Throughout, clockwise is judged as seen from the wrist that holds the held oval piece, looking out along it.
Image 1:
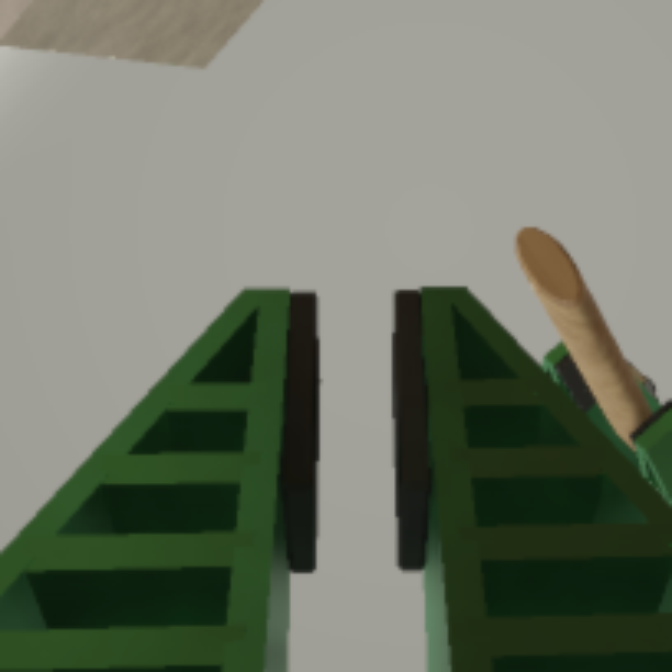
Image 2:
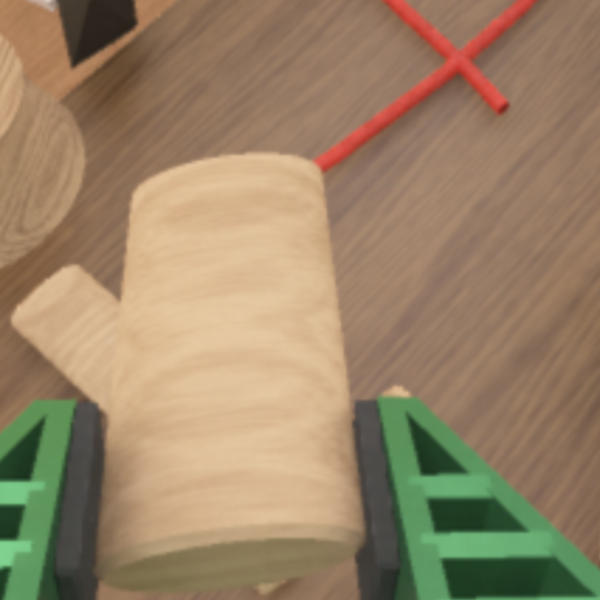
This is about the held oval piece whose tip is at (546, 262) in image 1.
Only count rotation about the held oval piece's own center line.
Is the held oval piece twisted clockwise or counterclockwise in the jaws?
counterclockwise

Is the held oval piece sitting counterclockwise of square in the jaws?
yes
